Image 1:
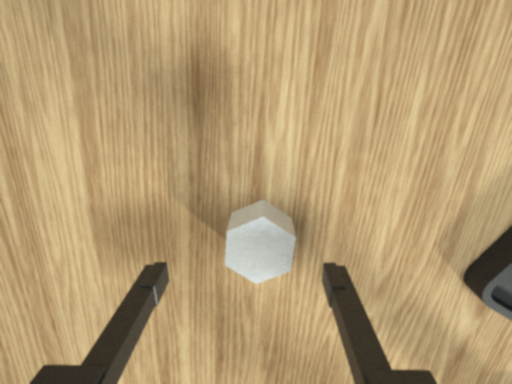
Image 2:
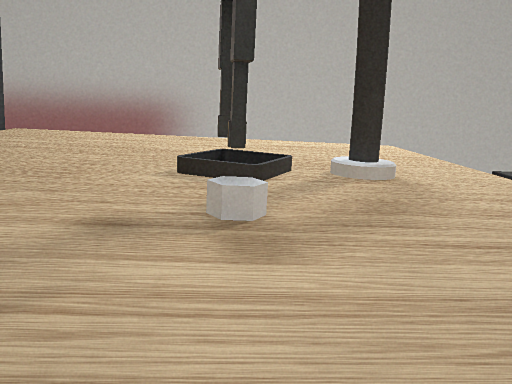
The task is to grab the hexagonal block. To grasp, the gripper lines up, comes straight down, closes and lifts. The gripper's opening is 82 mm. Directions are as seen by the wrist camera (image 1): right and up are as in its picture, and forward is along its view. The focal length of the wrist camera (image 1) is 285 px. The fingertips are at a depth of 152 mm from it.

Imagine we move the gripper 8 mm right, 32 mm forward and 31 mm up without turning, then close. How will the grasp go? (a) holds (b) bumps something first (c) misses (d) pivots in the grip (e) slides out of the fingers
e

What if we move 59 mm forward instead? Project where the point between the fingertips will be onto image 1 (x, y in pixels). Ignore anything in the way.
[247, 249]

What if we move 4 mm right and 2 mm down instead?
[252, 276]
